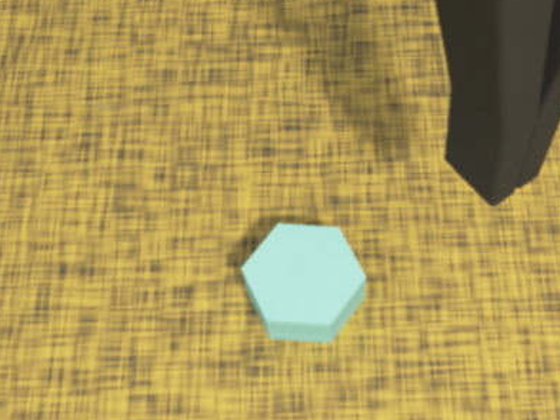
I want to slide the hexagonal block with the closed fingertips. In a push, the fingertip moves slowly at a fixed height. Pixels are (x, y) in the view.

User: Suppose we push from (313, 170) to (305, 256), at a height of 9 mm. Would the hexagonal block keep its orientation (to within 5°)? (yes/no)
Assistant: yes
